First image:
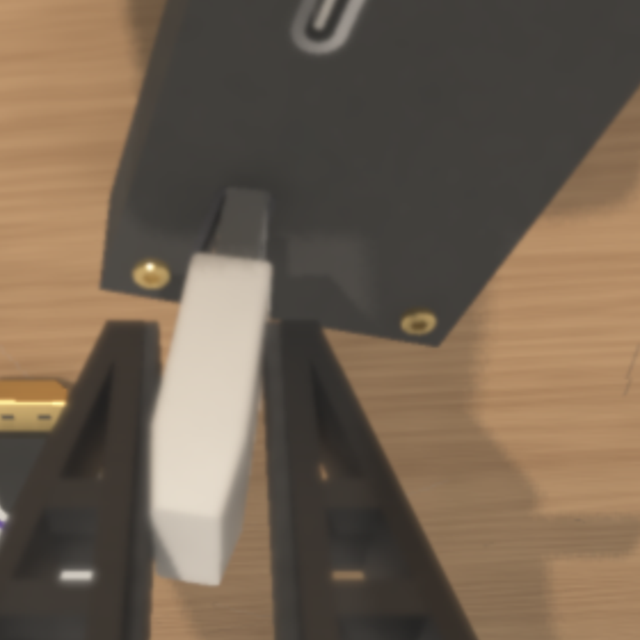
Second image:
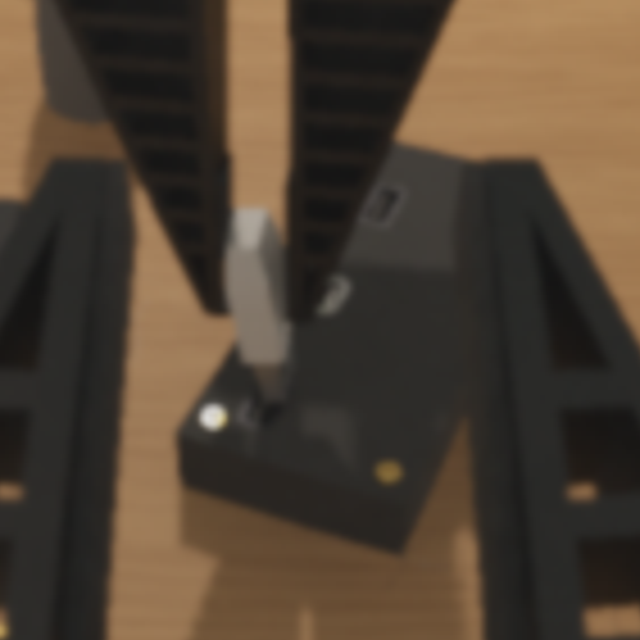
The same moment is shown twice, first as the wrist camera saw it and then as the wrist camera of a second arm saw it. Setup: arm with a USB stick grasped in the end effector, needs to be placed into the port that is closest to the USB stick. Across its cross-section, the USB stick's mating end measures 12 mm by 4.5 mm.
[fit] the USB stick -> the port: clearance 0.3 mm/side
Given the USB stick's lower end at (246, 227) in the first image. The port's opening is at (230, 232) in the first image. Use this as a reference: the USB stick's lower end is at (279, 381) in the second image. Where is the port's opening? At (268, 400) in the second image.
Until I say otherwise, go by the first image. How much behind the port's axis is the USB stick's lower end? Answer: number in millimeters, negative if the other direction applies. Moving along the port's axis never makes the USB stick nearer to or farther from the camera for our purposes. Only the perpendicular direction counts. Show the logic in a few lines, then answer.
The first image: tip at (246, 227), port at (230, 232)
The second image: tip at (279, 381), port at (268, 400)
Let g be the gap along the axis, d the offset away from the first image's camera, and s the offset to the right in the first image
s ≈ 1.8 mm
In the first image it looks -0.6 mm out along the axis: 0.74 g + 0.67 d - 0.01 s = -0.6
In the second image it looks 3.7 mm out along the axis: 0.68 g - 0.73 d - 0.08 s = 3.7
Solving: g = 2.2 mm, d = -3.3 mm
=> -3.3

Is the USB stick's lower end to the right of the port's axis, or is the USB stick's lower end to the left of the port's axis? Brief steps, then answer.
Tip at (246, 227), port at (230, 232)
Gap along the axis ≈ 2.1 mm
Pushed straight in, it lands at (246, 213)
Its miss has a component of 15.6 px to the right
Scale that way ≈ 8.7 px/mm
Offset = 15.6 / 8.7 = 1.8 mm
=> right

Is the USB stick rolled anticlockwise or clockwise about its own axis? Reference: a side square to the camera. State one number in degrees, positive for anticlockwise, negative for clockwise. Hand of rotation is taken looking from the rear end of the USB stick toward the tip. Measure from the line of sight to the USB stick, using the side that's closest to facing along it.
+6

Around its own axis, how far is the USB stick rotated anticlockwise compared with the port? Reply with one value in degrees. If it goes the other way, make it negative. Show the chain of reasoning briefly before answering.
Across its tip, its midline runs from (226, 224) to (266, 229)
Matched to the port, that would run from (227, 220) to (265, 233)
So it's rolled about 16° anticlockwise
=> +16
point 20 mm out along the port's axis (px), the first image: (233, 381)
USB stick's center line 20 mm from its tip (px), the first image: (219, 373)
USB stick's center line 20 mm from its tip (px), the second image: (262, 302)
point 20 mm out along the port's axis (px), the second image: (267, 326)
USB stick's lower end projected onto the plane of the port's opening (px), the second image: (279, 388)
